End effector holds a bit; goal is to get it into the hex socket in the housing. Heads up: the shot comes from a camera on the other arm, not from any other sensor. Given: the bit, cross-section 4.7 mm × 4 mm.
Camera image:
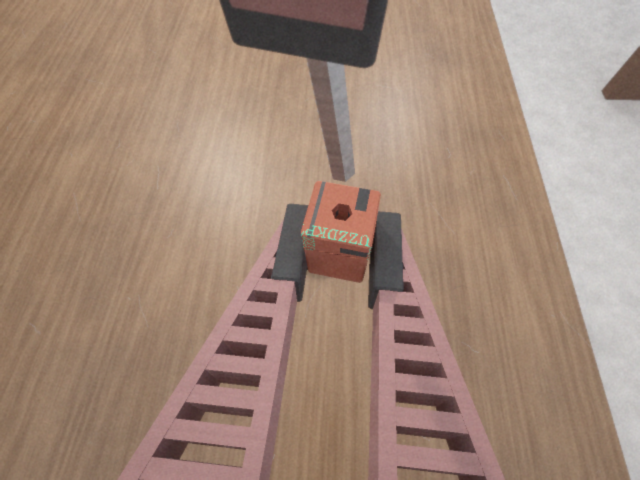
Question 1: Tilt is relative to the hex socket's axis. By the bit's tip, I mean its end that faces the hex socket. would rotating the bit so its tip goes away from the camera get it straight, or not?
no

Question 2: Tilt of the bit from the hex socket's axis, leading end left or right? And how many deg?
right, 7°

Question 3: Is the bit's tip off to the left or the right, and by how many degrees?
The right, 7°

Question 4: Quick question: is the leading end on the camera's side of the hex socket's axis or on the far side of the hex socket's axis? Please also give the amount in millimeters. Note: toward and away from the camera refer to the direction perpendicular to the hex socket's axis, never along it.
camera's side, 2.8 mm
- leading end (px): (342, 172)
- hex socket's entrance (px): (342, 212)
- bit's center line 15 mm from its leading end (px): (332, 107)
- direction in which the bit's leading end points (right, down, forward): [0.14, 0.39, 0.91]
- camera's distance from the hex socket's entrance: 7.7 cm
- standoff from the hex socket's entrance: 18.3 mm
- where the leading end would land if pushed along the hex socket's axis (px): (340, 222)
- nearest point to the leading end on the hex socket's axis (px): (344, 159)
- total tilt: 7°
